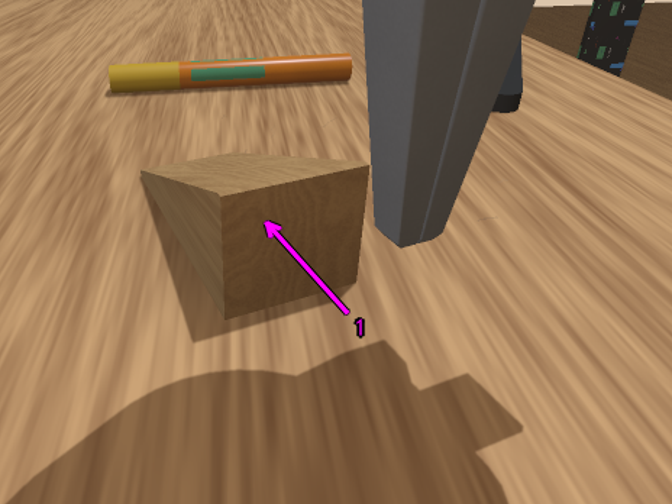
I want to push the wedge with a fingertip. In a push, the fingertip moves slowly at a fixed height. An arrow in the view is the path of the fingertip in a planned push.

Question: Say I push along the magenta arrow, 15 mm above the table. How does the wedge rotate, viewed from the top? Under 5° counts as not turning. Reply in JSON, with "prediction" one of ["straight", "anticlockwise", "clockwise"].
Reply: {"prediction": "straight"}
